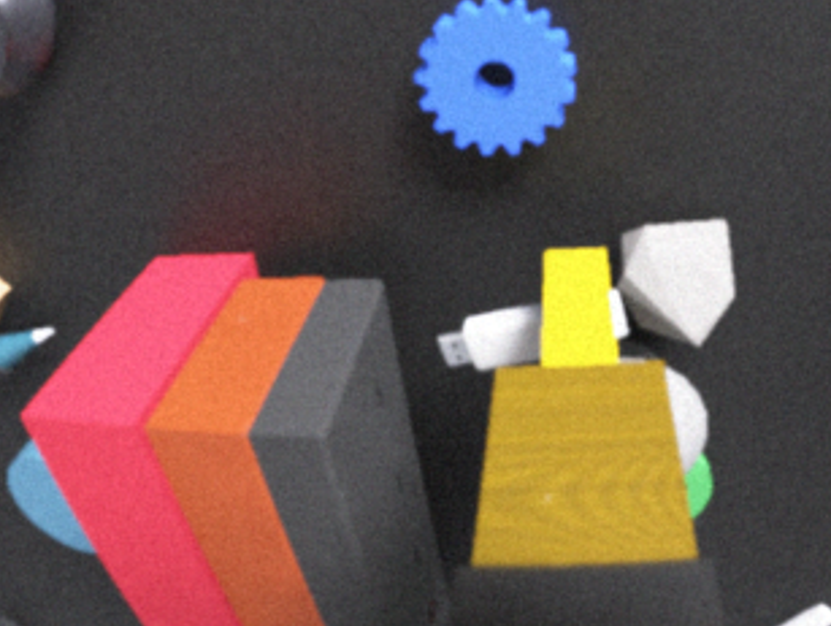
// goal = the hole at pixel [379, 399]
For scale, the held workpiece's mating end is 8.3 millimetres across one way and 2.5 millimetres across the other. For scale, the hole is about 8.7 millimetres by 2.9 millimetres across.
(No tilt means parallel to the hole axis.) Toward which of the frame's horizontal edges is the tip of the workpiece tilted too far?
Toward the bottom edge
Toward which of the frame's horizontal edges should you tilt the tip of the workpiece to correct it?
Toward the top edge
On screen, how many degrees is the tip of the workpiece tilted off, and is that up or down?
9°, down
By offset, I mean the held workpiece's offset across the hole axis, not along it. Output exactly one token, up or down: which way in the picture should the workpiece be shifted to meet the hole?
down
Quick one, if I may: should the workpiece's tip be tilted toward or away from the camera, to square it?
Toward
